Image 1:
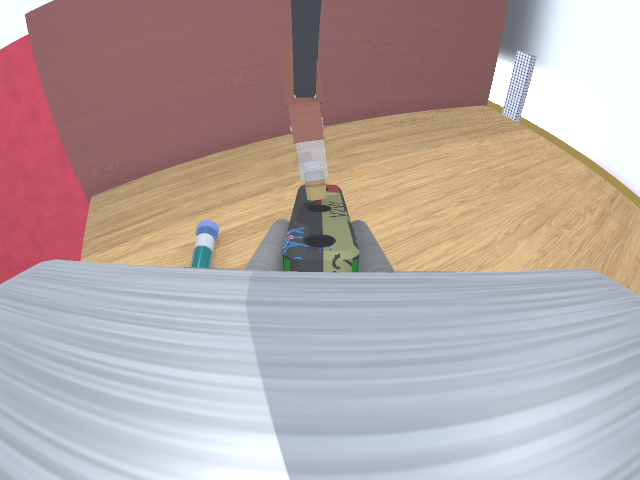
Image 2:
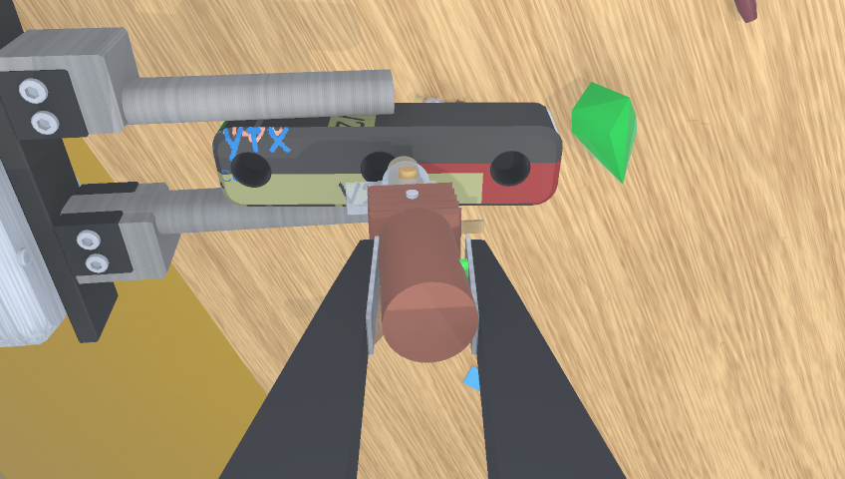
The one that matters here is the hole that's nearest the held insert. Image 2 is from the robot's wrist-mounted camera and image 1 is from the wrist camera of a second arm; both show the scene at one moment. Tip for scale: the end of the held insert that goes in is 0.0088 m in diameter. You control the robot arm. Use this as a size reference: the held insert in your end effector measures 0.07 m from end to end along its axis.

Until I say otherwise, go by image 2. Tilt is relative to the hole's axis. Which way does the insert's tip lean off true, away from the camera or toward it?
Away
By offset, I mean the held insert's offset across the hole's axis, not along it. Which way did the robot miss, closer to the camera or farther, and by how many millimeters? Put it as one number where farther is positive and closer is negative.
-1.5 mm
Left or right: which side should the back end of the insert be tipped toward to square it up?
Left
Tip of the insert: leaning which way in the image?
Left
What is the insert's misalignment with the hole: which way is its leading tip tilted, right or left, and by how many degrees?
Left, 4 degrees
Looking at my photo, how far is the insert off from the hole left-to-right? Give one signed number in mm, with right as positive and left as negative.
+6.1 mm
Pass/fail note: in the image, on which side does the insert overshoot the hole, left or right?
Right
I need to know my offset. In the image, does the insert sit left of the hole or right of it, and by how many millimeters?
Right of it, 6.1 mm
